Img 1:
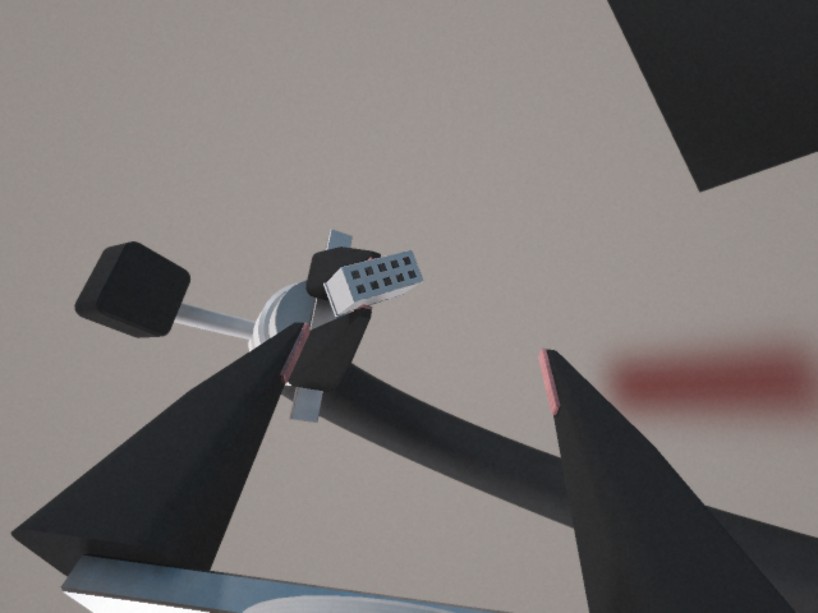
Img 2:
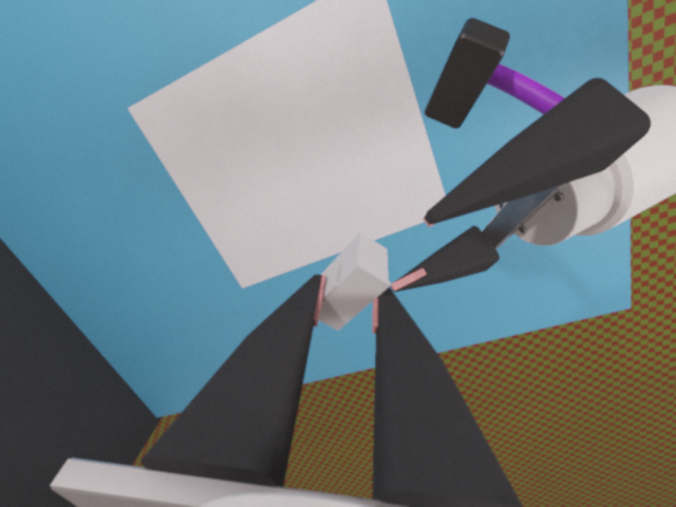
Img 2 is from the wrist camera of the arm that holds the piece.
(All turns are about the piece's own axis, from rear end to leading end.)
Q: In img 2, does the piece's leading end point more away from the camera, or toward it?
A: away

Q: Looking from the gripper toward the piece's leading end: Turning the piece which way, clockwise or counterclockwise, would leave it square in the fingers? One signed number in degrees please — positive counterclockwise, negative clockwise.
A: 31

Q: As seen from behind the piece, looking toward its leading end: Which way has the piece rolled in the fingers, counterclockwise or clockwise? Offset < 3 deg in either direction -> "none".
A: clockwise

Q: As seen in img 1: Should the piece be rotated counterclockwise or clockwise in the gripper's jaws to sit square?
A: clockwise
